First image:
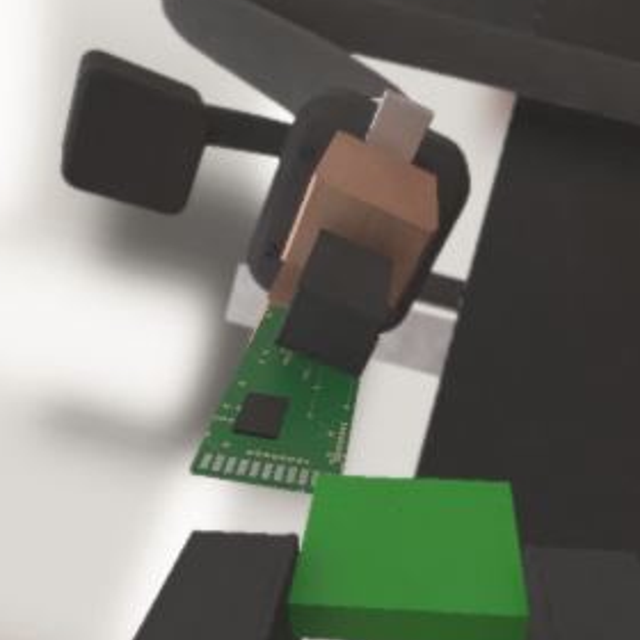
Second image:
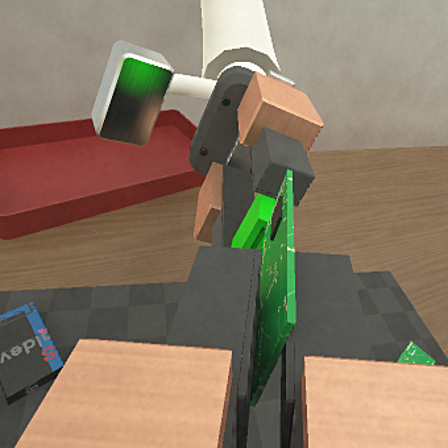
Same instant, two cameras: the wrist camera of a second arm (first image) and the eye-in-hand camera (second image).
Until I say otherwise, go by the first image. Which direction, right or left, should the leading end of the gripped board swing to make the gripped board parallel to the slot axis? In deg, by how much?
0°

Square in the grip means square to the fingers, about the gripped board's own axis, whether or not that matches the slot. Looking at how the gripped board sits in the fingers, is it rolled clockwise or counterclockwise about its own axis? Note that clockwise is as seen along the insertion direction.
clockwise

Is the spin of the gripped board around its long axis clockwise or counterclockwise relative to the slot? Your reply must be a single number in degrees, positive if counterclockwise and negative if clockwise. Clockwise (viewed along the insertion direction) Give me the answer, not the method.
9

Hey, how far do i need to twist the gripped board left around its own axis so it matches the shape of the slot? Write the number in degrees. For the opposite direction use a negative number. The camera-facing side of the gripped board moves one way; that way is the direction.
9
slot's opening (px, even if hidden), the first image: [412, 495]
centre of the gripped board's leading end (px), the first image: [264, 483]
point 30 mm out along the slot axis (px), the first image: [416, 389]
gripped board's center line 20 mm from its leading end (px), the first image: [288, 410]
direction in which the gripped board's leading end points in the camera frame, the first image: [-0.06, 0.54, -0.84]
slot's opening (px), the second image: [250, 253]
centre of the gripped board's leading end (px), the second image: [277, 201]
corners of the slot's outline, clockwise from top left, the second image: [262, 226], [268, 229], [238, 278], [233, 276]
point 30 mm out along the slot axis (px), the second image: [239, 323]
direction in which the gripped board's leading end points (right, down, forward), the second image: [0.06, -0.42, 0.91]
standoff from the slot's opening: 0.2 mm
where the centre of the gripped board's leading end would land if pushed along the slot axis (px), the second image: [278, 201]
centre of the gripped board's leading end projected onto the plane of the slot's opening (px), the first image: [264, 484]

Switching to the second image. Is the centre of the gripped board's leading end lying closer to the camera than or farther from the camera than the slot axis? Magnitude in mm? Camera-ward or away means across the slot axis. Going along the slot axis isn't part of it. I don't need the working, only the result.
22.5 mm closer
